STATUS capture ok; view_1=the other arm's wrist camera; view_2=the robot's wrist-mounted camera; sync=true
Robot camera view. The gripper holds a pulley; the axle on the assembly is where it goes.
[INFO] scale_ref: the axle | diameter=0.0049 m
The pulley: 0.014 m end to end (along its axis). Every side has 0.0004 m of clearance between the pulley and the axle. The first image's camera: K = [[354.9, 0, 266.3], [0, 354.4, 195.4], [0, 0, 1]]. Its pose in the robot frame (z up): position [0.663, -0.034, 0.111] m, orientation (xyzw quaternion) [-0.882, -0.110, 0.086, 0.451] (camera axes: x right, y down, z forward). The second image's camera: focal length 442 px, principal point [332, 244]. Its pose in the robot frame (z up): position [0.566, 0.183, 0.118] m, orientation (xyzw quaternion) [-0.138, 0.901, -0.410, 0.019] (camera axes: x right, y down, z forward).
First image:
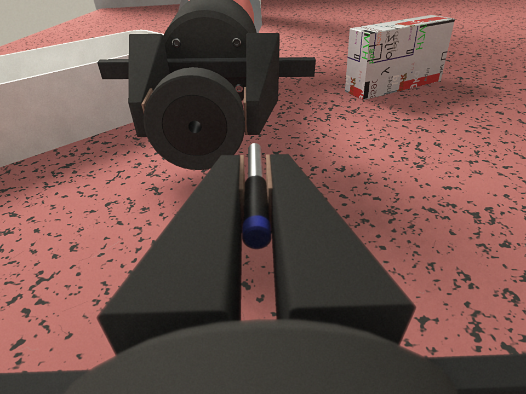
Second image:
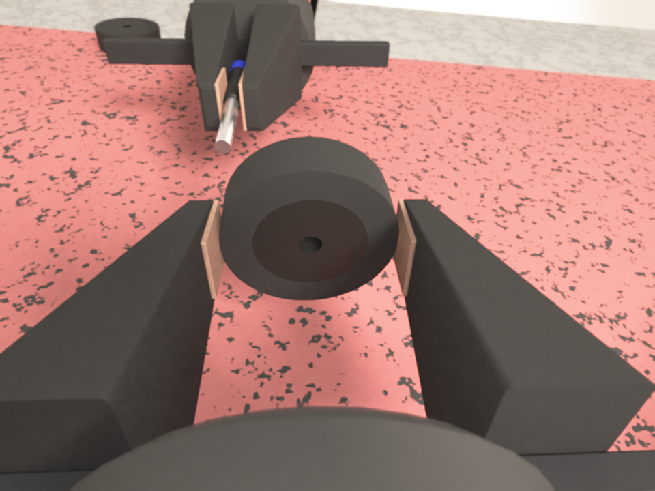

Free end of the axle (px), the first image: [254, 149]
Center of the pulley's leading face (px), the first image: [195, 126]
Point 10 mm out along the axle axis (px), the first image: [254, 139]
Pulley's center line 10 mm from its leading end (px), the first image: [196, 118]
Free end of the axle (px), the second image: [222, 147]
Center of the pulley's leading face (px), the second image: [307, 206]
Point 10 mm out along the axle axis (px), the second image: [218, 167]
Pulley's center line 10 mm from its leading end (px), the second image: [309, 232]
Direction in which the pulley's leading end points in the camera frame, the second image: [-0.09, -0.70, 0.71]
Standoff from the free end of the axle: 27 mm
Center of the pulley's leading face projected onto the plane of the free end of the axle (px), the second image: [307, 149]
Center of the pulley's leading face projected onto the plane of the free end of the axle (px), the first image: [185, 152]

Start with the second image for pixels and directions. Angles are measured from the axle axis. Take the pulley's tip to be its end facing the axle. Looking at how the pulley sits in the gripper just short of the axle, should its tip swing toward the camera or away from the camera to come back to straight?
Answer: Its tip should swing 1.8° toward the camera.

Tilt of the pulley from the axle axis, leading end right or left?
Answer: Left

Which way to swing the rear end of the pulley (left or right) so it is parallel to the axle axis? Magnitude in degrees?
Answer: 2.3° left

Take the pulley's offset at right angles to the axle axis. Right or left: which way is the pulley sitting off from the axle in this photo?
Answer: right
